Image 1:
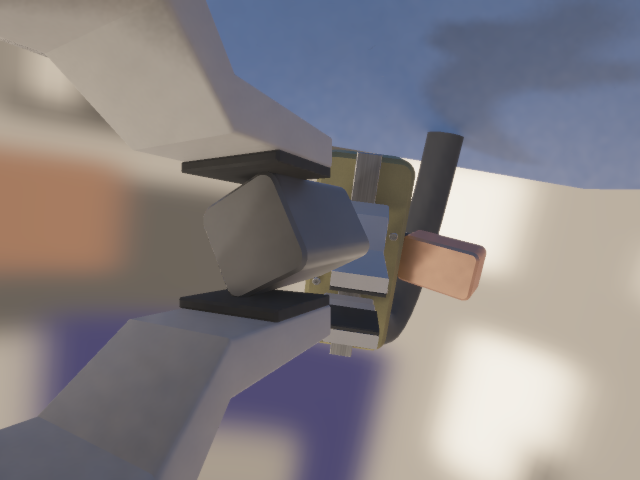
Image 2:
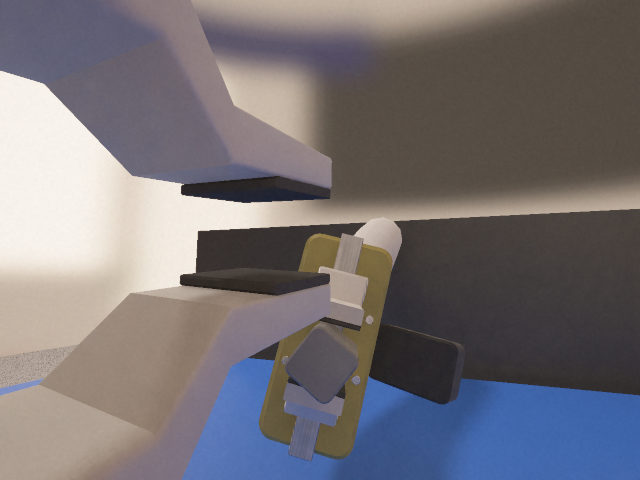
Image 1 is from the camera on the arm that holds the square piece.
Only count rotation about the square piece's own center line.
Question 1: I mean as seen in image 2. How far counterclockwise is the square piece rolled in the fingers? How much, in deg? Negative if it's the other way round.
-25

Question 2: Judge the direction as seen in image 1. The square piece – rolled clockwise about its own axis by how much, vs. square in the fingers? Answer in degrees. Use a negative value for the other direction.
-25

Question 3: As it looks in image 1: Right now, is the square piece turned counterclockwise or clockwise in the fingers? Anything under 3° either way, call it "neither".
Counterclockwise

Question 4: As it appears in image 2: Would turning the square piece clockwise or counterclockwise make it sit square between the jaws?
Counterclockwise
